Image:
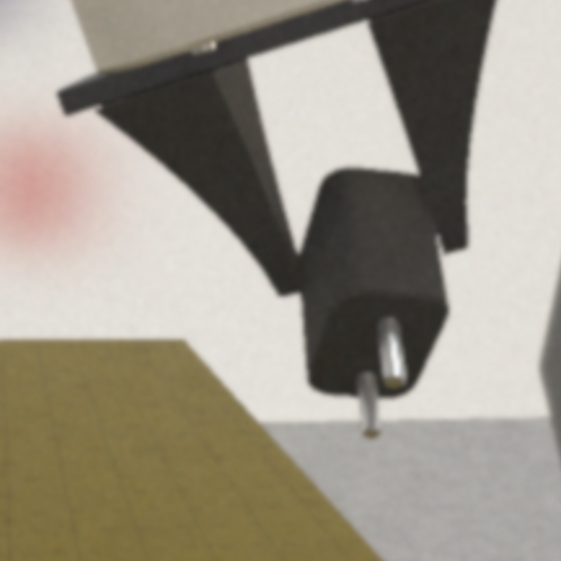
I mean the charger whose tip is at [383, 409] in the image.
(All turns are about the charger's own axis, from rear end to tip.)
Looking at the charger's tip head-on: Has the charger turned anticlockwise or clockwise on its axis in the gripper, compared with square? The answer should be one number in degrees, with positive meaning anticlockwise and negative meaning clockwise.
-31

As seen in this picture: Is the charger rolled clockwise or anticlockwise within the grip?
Clockwise
